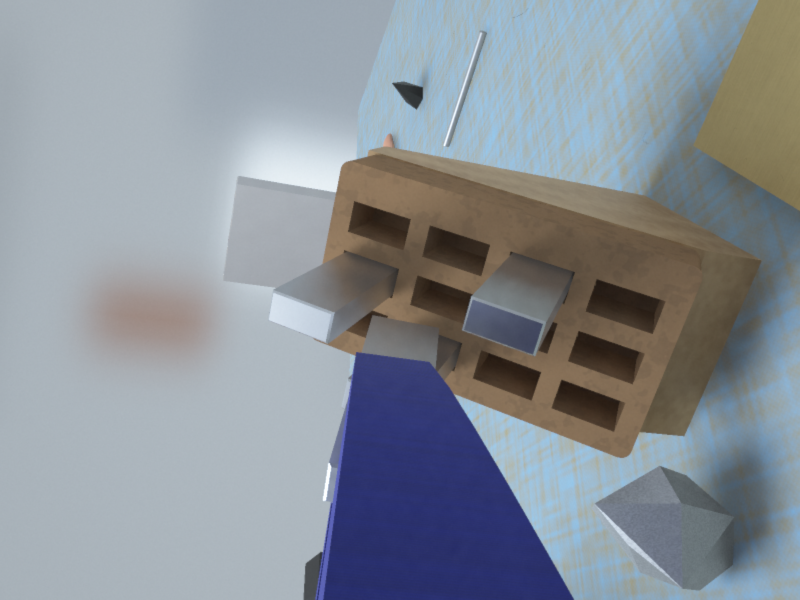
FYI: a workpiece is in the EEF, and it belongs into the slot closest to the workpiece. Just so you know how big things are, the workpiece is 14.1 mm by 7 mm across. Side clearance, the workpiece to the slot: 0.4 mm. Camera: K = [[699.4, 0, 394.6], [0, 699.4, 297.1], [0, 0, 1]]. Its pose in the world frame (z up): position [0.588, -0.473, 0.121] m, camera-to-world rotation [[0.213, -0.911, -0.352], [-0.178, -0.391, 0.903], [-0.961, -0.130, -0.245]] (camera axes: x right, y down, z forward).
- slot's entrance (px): (442, 300)
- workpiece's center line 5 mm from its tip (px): (401, 346)
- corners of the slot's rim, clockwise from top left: (417, 275), (475, 295), (467, 325), (410, 304)
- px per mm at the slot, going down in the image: 4.0
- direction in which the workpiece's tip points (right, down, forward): [0.10, -0.40, 0.91]
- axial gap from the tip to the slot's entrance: 23.4 mm
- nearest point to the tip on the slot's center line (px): (409, 331)
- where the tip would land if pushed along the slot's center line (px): (437, 303)
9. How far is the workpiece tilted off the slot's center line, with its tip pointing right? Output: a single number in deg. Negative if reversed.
-15
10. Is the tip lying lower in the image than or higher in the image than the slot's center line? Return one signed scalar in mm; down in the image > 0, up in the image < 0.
+1.1
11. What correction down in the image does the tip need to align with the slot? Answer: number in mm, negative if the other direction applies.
-1.1
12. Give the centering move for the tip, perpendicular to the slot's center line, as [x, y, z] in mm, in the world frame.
[1.3, -0.6, -0.9]
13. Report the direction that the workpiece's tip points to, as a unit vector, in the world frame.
[0.06, 0.96, -0.26]
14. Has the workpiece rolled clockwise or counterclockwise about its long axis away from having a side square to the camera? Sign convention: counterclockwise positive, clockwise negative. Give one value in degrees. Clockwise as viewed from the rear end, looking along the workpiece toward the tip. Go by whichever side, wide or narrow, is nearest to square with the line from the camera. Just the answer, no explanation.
0
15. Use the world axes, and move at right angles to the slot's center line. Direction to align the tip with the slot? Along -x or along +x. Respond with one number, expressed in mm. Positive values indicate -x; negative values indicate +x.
-1.3
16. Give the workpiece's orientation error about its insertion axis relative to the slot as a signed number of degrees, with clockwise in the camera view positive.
-3°
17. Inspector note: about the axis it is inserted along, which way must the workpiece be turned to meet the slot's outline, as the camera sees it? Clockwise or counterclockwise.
clockwise
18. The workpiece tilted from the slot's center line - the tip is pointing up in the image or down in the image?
up
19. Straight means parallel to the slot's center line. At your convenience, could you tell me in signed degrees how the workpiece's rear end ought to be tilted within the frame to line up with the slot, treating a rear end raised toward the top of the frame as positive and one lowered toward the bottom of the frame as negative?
+6°
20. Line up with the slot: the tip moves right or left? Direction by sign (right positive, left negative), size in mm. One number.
+1.3
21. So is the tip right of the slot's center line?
no
